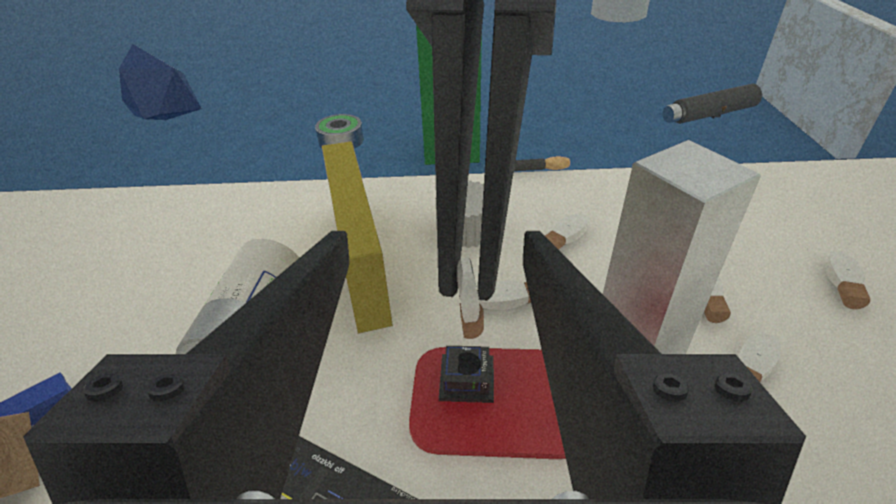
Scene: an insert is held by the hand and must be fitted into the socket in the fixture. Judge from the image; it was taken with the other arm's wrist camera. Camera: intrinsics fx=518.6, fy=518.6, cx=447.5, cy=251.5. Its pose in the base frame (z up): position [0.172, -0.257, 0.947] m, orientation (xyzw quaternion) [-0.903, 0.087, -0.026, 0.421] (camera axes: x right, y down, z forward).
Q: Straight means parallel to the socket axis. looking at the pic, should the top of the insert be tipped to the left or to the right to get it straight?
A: right

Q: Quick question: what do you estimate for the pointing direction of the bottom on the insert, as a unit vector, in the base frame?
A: [0.06, 0.10, -0.99]

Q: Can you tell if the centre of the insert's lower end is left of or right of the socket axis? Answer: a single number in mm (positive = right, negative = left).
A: 1.3

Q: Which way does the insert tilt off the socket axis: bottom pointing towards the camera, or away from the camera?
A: away

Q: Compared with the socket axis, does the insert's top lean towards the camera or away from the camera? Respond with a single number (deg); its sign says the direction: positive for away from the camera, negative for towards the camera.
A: -6

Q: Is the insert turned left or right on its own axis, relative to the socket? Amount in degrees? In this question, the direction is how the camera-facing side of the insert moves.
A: right, 9°

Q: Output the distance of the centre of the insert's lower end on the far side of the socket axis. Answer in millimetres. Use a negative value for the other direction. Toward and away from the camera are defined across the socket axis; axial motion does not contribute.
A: 0.2

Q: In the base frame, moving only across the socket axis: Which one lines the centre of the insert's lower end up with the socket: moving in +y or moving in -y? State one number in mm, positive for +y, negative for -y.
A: 0.0

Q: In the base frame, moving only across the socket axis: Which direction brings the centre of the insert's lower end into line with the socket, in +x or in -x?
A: -x

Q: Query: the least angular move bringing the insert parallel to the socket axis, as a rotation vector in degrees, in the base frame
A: [-6, 3, 0]
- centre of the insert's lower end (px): [470, 328]
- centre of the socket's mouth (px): [466, 363]
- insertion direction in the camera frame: [0.03, 0.76, 0.64]
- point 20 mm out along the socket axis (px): [466, 330]
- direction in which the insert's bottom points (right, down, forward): [0.07, 0.69, 0.72]
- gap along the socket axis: 20.9 mm
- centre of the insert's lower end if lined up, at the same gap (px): [466, 328]
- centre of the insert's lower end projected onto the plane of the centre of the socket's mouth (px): [470, 363]
